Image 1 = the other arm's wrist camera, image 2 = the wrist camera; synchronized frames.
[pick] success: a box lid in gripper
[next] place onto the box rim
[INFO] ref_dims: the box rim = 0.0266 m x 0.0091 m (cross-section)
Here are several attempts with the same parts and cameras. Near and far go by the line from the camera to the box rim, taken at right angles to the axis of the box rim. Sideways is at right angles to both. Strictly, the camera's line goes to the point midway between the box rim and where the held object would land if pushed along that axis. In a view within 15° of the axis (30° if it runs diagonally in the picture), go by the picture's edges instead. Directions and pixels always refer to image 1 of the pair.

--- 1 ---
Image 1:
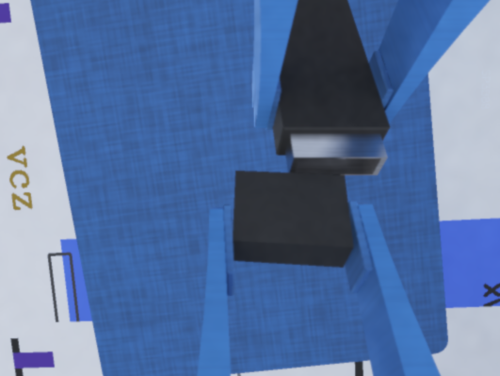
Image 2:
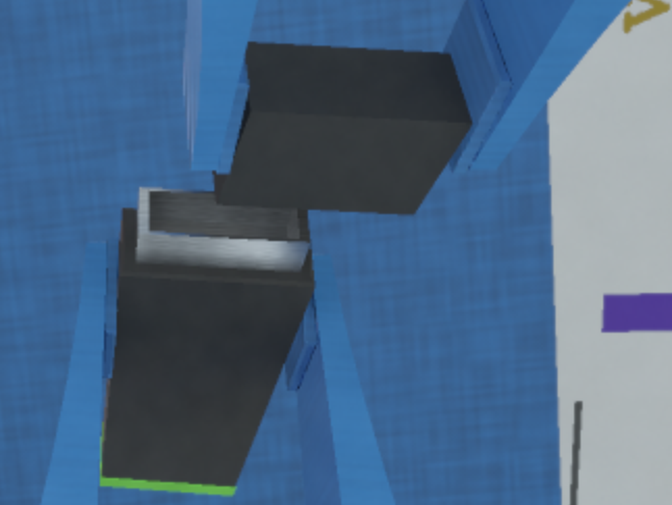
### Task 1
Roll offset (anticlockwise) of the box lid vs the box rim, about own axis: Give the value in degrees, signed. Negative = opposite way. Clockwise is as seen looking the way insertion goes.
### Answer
4
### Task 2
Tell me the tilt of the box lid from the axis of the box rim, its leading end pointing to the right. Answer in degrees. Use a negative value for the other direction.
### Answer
5
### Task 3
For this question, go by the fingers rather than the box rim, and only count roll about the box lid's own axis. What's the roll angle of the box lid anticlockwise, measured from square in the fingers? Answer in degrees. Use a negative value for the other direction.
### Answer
0
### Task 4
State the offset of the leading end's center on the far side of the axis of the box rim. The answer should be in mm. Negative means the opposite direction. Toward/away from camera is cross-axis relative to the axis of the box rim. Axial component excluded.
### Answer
2.9
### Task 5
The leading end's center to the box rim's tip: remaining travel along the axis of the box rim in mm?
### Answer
1.6 mm

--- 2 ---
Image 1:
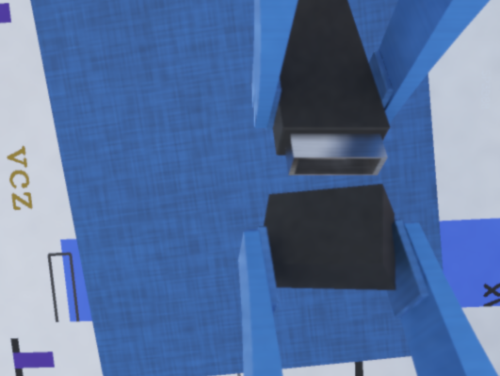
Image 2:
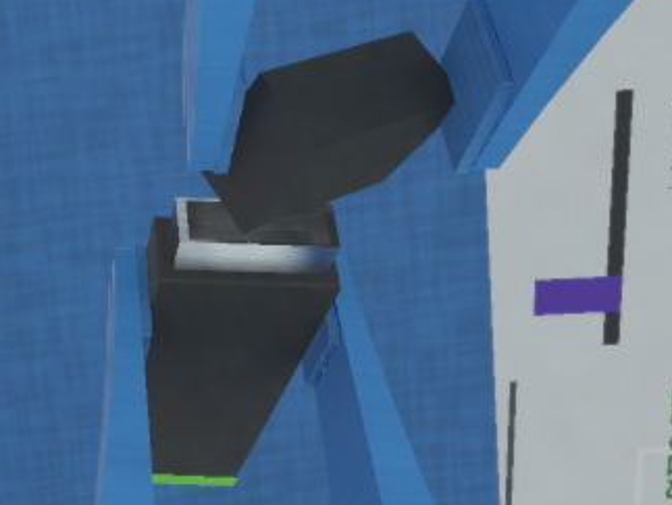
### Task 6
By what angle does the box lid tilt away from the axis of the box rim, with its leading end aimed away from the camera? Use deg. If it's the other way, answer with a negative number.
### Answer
6
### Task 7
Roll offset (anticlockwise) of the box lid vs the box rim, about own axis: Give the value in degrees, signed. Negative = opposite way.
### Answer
30
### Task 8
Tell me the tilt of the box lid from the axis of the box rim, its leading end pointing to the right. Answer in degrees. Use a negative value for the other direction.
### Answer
13
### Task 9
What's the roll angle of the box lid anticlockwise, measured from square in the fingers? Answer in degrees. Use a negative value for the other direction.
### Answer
30
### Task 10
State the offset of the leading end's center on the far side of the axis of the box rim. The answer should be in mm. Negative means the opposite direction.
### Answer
1.0
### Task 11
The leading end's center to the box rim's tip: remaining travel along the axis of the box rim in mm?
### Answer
10.7 mm

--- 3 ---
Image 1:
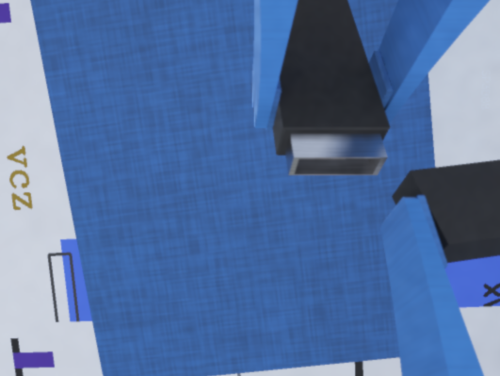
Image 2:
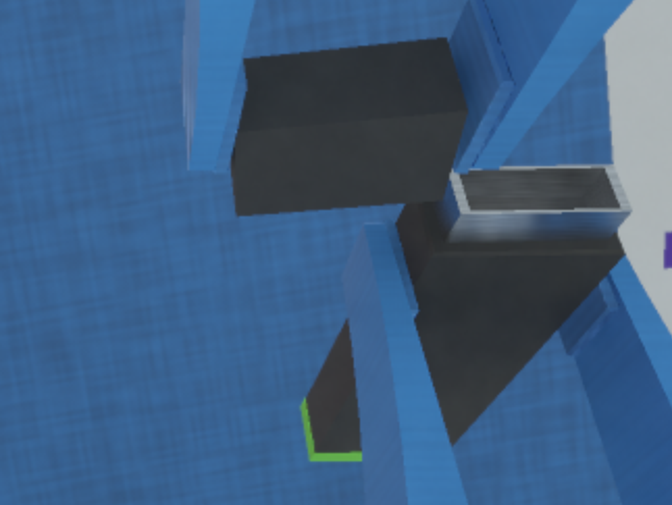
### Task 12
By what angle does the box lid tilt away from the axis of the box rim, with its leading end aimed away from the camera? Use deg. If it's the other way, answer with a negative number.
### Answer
-4
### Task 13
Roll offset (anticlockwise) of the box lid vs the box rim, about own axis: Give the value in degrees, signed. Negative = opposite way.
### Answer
-1
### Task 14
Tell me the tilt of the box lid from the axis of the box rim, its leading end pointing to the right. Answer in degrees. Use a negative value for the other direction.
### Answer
-8
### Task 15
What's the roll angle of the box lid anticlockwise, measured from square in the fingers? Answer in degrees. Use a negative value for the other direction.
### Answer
0
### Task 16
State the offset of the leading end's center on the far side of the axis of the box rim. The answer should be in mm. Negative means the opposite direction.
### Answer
17.1
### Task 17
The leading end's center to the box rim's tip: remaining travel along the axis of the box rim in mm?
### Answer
2.5 mm

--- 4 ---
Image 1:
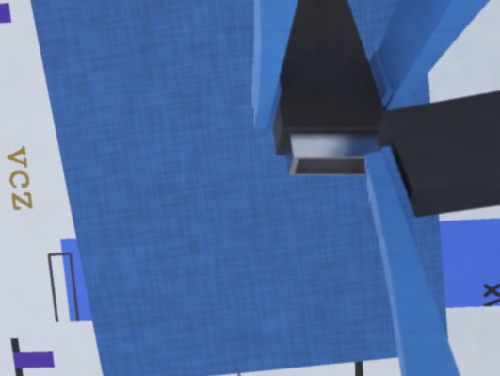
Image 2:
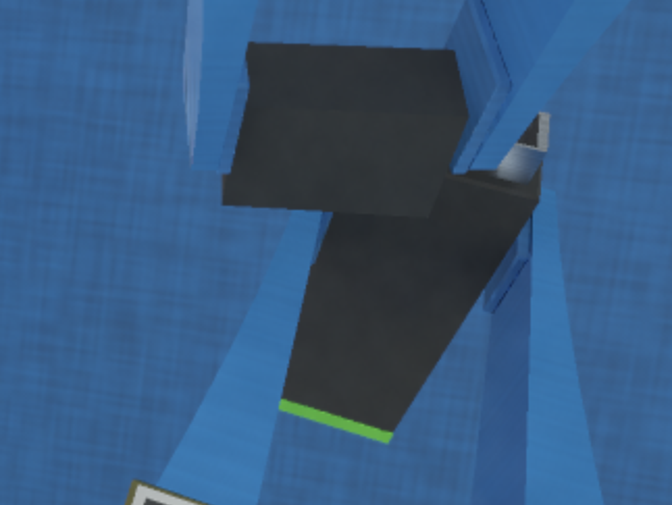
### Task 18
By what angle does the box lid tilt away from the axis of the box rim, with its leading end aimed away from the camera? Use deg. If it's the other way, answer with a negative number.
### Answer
-2
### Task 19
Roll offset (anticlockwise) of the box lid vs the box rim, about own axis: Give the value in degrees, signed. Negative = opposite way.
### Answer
13
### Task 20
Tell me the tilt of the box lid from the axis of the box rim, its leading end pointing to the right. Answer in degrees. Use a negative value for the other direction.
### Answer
-2
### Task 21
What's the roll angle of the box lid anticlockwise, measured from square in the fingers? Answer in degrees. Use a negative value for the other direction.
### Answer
-6
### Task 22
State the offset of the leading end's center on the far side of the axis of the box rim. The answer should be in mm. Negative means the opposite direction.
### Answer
-11.5
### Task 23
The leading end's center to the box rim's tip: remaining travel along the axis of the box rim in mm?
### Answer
1.5 mm
